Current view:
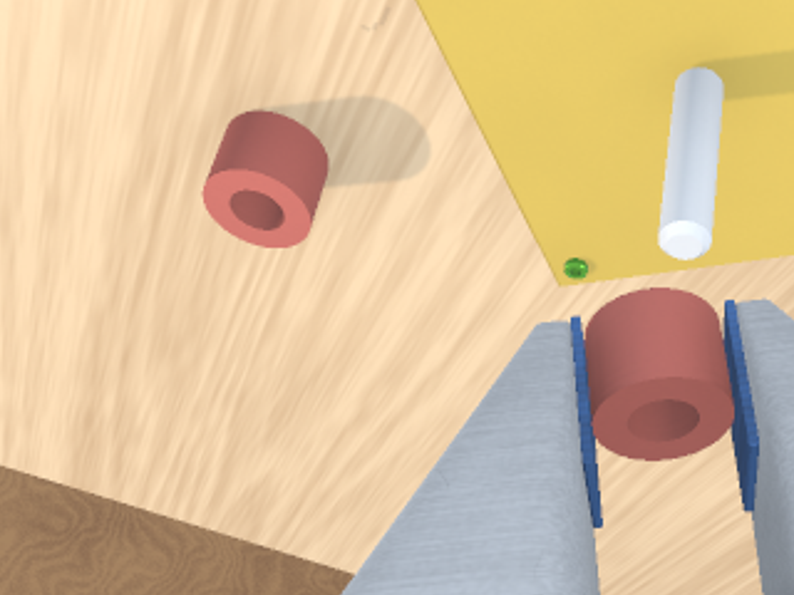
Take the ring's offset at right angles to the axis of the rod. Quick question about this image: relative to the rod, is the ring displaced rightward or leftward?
It's displaced leftward.
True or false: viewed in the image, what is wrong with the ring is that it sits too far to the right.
False
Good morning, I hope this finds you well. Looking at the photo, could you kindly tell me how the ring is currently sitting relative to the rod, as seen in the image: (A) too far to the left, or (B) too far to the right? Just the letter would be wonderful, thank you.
A
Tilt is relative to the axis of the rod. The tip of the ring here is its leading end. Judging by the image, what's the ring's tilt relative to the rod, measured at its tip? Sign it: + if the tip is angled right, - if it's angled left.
-10.5°
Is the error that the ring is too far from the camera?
Yes
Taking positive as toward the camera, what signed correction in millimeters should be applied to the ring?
+2.2 mm
